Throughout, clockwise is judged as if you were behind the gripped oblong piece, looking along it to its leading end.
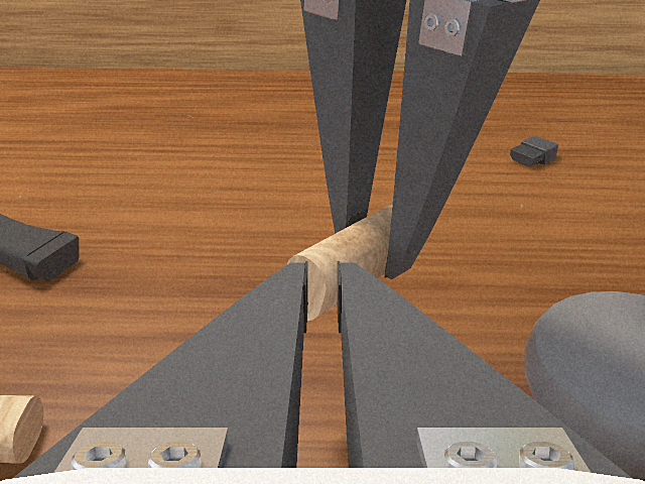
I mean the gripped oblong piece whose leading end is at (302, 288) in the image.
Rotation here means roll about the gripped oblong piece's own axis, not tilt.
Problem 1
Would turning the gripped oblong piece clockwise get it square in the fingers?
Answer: yes

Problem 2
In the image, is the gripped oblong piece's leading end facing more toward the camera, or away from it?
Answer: toward

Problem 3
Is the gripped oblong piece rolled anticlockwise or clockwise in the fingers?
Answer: anticlockwise
